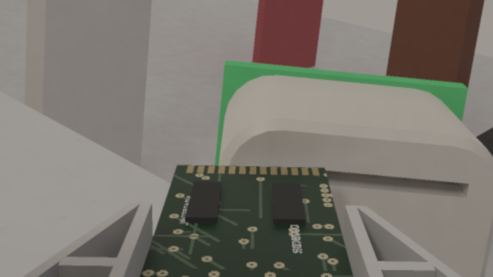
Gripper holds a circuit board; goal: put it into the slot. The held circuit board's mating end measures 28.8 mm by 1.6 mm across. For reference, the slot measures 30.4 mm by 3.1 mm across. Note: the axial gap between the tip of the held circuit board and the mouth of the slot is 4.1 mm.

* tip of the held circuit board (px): x=250, y=169
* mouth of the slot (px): x=394, y=183
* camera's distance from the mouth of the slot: 13.3 cm
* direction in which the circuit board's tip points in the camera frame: [0.00, -0.19, 0.98]
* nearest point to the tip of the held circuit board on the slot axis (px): x=399, y=193
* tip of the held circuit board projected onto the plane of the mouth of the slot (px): x=250, y=161
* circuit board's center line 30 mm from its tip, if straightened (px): x=250, y=255
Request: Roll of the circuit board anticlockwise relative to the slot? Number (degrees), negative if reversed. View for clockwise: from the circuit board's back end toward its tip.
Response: 5
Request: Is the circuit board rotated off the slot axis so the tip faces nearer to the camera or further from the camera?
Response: further
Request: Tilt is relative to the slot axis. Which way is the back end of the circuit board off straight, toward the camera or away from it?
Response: Toward the camera, by 2°.
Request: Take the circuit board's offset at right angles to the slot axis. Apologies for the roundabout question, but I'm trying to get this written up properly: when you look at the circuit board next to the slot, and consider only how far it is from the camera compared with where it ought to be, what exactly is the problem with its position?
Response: It's too close to the camera
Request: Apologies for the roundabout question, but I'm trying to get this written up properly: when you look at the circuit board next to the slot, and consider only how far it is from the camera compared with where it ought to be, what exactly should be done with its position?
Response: Move it farther from the camera
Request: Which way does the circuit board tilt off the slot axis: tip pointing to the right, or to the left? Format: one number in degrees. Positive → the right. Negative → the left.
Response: 0
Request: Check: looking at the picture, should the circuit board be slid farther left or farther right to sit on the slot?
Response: Farther right
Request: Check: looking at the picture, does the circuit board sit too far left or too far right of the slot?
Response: Too far left
